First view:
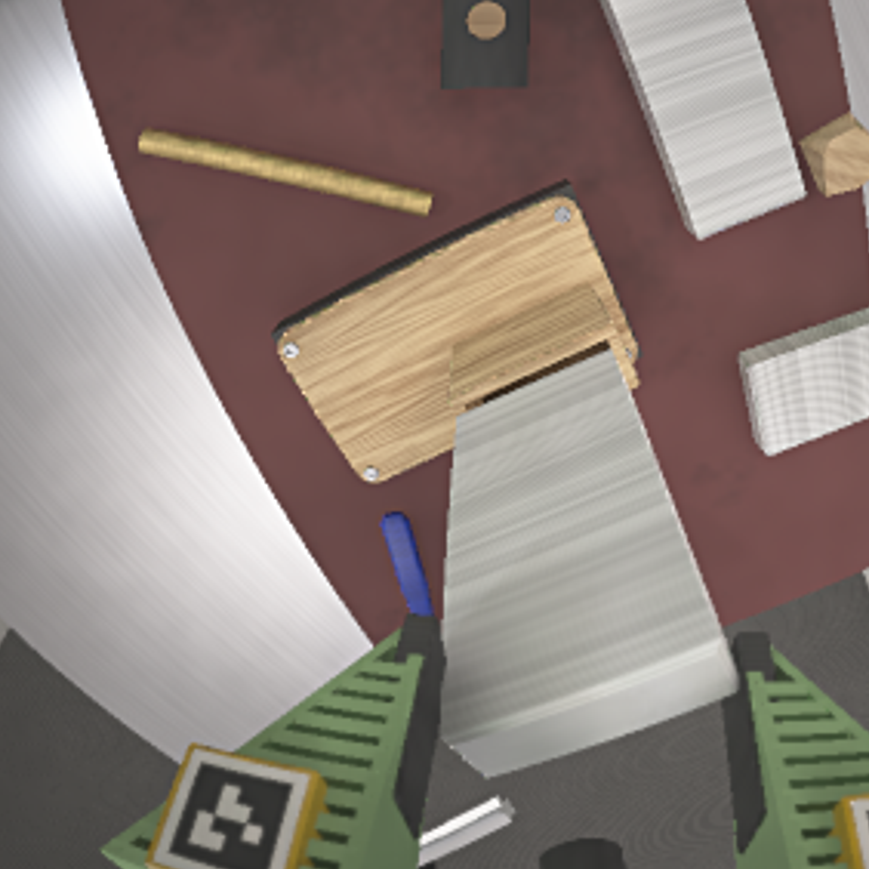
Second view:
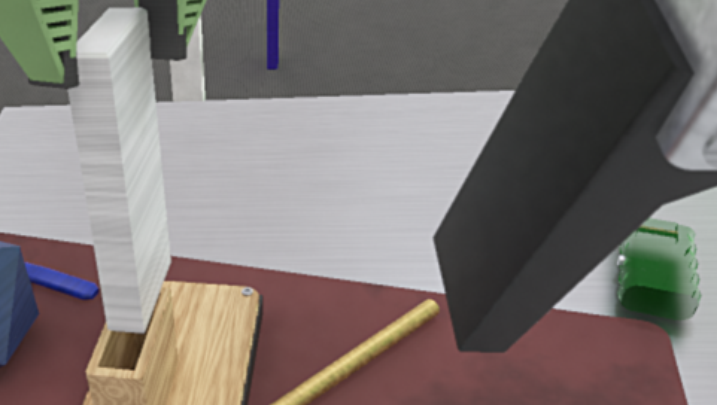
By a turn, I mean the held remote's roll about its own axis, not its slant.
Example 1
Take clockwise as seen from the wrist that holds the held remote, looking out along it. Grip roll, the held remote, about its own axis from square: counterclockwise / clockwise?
counterclockwise

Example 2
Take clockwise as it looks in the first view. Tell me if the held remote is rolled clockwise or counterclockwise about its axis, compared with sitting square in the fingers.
counterclockwise

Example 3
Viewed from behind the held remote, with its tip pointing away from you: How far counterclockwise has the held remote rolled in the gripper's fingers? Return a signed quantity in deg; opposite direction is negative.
25
